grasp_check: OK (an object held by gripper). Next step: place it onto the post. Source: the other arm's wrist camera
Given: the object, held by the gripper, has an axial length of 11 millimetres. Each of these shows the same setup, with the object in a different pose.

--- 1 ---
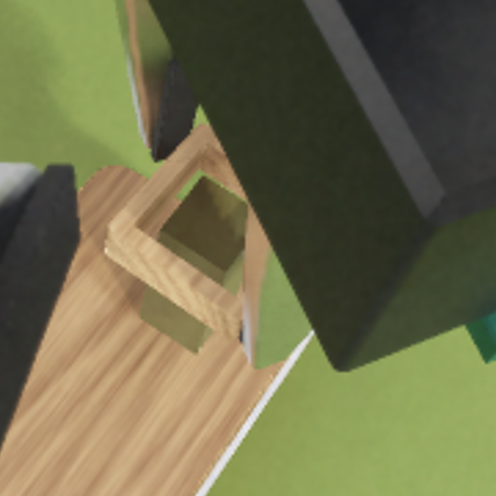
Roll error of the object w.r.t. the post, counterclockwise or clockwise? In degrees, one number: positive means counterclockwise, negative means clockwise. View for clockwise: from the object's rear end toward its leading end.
-2

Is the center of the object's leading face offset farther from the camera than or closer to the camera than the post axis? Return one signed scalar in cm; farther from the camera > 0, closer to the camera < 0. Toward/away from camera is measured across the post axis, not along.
-0.6
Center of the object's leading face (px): (213, 242)
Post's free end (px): (214, 222)
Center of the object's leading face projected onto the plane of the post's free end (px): (212, 246)
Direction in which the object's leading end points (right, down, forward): [-0.22, 0.47, 0.86]

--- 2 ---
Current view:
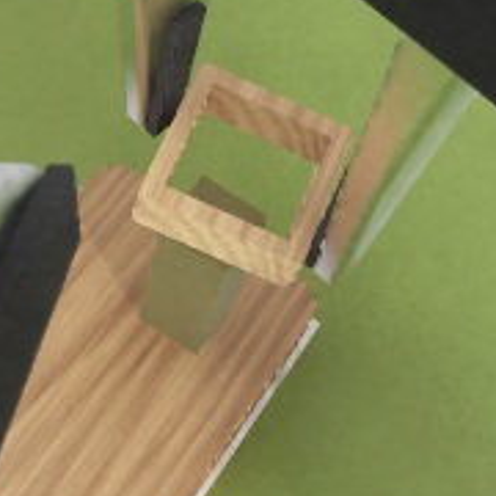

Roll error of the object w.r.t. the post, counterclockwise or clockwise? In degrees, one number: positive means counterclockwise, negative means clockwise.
12

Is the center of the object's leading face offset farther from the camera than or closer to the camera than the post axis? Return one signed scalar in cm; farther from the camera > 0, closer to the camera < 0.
-0.2
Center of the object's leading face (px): (238, 187)
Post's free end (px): (214, 222)
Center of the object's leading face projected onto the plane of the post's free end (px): (222, 235)
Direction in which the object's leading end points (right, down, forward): [-0.29, 0.43, 0.85]

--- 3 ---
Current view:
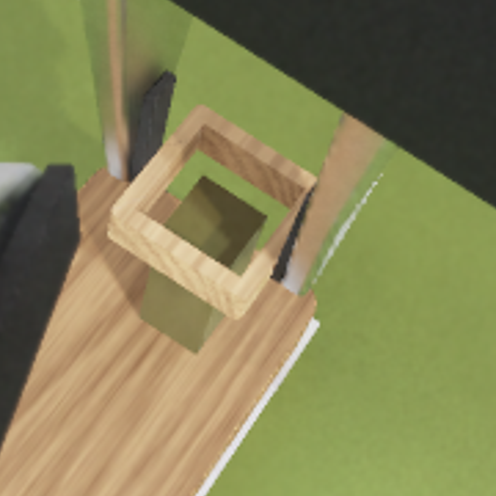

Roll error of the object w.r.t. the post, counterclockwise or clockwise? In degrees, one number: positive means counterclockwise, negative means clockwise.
0

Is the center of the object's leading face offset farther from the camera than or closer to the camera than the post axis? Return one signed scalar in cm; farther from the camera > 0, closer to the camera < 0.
0.0
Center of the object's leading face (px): (214, 222)
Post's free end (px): (214, 222)
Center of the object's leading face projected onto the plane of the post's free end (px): (214, 222)
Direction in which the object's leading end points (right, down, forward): [-0.22, 0.44, 0.87]

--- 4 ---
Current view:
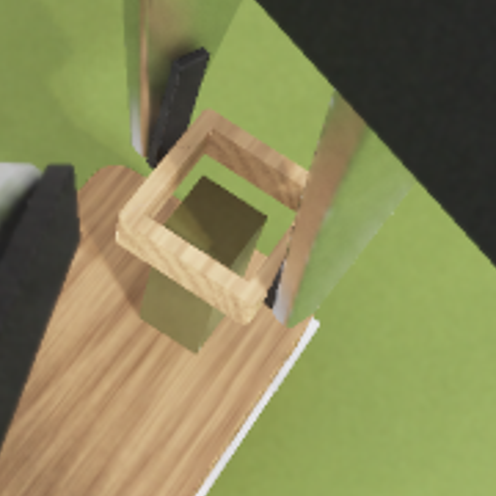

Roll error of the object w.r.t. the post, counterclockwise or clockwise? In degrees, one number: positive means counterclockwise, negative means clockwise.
0

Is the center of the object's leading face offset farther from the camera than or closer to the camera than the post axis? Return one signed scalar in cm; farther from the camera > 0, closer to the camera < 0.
-0.1
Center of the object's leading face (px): (222, 226)
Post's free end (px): (214, 222)
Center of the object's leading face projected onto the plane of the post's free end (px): (221, 228)
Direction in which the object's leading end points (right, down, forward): [-0.22, 0.44, 0.87]

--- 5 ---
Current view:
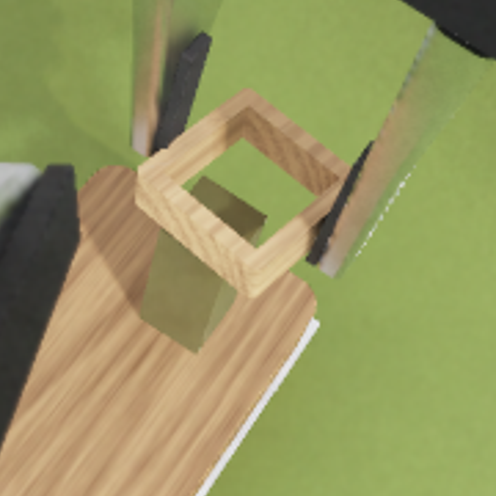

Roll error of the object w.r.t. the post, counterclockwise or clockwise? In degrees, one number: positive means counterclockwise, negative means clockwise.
-11
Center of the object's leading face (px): (246, 205)
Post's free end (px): (214, 222)
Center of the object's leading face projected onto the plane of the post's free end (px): (238, 226)
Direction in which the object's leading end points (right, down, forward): [-0.17, 0.56, 0.81]

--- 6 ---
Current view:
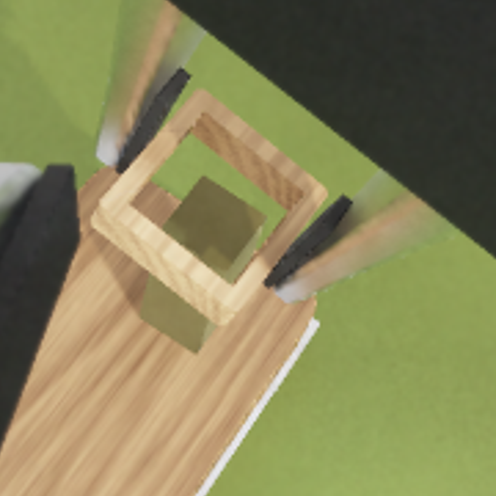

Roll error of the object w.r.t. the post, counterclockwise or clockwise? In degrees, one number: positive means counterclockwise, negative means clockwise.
-1

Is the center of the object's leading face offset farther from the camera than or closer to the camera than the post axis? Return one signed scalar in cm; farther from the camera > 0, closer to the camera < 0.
-0.8
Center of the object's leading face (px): (203, 216)
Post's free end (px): (214, 222)
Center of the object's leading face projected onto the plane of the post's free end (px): (193, 250)
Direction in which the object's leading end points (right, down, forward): [-0.35, 0.31, 0.88]

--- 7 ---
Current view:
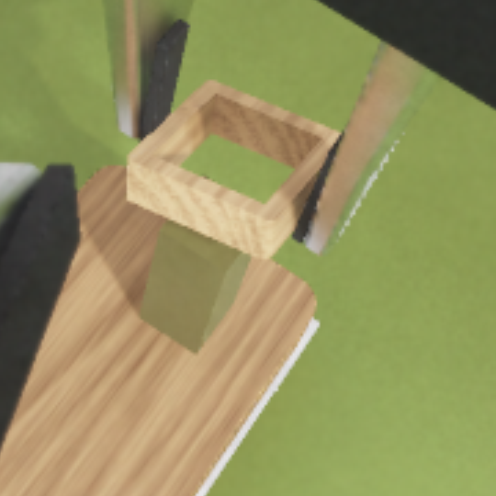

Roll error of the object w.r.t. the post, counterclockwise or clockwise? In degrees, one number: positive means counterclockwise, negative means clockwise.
1

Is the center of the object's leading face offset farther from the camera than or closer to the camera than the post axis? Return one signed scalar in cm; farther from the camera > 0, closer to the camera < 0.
0.4
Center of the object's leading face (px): (234, 186)
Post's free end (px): (214, 222)
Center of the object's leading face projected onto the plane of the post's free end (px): (227, 208)
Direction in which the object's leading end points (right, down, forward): [-0.14, 0.73, 0.67]

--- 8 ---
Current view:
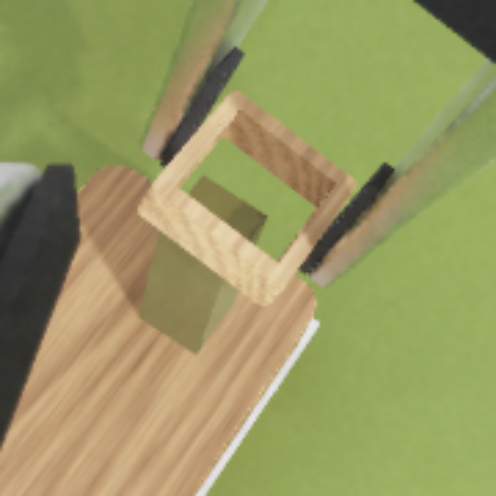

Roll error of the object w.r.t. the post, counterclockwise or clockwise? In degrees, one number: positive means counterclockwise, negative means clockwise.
0

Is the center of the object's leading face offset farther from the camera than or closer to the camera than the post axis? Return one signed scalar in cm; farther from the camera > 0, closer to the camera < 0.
0.2
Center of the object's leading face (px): (240, 209)
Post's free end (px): (214, 222)
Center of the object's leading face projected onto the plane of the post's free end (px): (237, 219)
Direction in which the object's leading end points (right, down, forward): [-0.40, 0.45, 0.80]
